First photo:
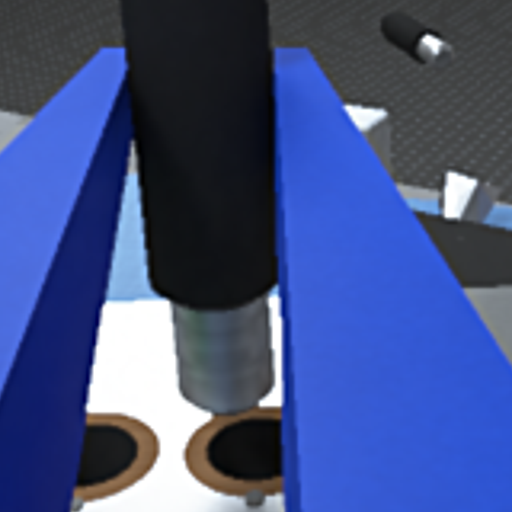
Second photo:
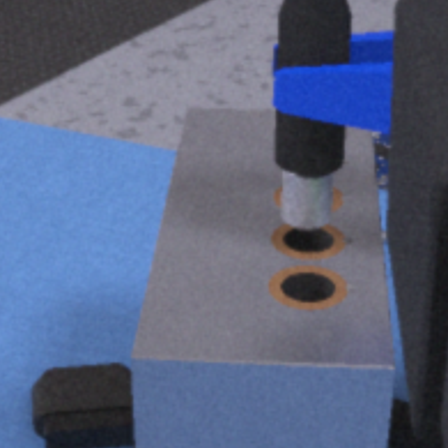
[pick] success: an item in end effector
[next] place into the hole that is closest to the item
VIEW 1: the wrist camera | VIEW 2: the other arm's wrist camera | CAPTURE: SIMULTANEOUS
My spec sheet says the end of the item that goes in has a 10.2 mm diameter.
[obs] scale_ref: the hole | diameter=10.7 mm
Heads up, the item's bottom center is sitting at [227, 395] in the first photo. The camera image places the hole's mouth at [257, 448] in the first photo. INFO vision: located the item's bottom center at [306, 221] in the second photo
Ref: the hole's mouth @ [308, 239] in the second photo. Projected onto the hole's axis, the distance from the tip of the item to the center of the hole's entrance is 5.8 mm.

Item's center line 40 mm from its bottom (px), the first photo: [195, 21]
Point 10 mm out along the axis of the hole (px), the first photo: [250, 362]
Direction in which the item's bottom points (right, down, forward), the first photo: [0.07, 0.96, 0.28]
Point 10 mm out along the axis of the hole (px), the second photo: [310, 197]
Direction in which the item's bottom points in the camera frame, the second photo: [-0.02, 0.89, 0.46]
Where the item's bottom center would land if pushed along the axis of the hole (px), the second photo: [305, 246]
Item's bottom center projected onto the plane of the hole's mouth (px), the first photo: [231, 445]
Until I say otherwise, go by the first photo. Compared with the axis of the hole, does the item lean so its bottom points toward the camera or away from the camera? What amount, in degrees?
0°
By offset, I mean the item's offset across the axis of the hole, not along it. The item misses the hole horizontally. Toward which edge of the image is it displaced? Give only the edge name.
left
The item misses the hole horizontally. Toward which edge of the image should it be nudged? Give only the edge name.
right
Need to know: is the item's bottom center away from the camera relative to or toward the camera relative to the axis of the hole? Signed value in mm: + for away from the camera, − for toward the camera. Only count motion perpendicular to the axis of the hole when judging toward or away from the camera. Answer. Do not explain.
1.0
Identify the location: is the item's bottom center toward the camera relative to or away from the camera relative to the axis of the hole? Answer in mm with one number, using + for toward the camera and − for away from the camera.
-1.0
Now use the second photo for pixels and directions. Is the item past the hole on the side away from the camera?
No
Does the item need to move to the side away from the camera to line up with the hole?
Yes
